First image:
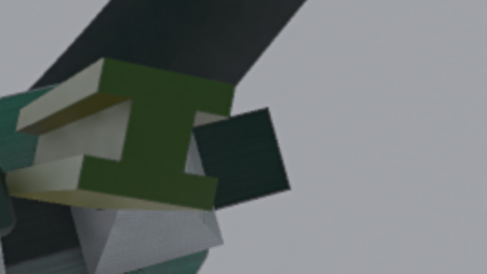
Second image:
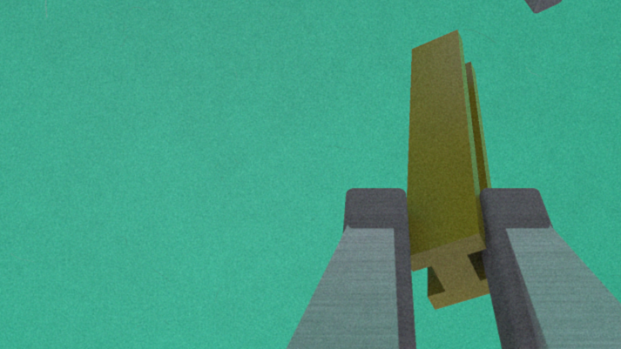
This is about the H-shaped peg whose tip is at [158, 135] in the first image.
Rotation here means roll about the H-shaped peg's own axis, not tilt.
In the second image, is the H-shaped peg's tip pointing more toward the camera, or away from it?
Away
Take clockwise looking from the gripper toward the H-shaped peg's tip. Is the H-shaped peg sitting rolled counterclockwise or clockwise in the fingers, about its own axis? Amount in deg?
Counterclockwise, 26°
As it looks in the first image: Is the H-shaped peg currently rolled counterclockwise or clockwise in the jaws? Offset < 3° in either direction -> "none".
Clockwise
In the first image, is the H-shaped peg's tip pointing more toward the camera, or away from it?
Toward
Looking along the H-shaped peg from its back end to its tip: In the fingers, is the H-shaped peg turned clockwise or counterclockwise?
Counterclockwise
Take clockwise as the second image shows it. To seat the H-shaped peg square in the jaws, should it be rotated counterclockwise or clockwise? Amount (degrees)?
Clockwise, 26°
